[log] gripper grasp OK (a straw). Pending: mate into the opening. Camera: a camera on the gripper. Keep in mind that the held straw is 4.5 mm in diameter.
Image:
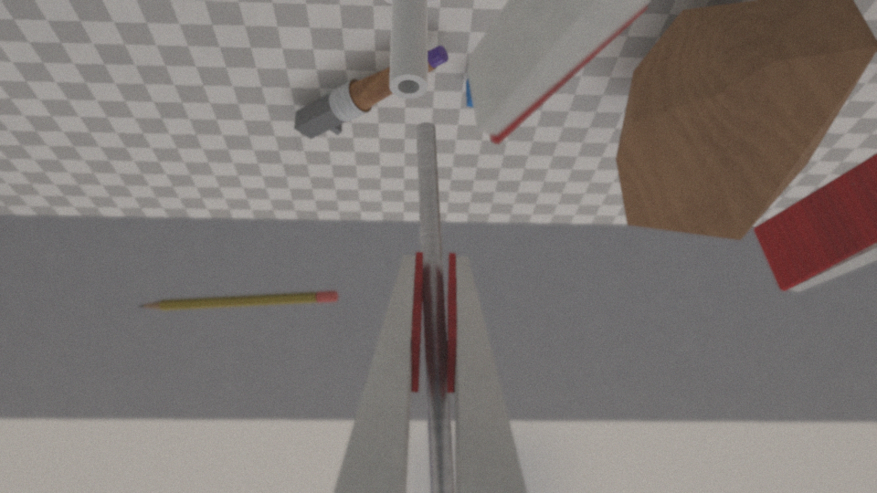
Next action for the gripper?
Swing the straw's back end 2° left, pivoting on its tip. Move the straw 4.1 mm left and 0.8 mm to the near side. Then slide it straight in.

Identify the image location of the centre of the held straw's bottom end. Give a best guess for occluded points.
(425, 128)

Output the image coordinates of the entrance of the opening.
(408, 86)

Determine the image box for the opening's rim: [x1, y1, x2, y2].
[397, 79, 419, 93]

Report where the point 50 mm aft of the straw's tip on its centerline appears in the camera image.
(435, 334)

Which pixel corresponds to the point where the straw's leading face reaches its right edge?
(435, 127)

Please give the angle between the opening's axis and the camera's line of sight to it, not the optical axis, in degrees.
52°

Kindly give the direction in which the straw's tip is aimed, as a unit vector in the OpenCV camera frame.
[-0.04, -0.90, 0.44]

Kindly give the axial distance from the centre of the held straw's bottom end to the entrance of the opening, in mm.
11.1 mm

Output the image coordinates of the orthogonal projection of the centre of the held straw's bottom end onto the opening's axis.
(408, 125)

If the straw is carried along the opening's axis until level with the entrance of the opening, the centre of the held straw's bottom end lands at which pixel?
(425, 89)
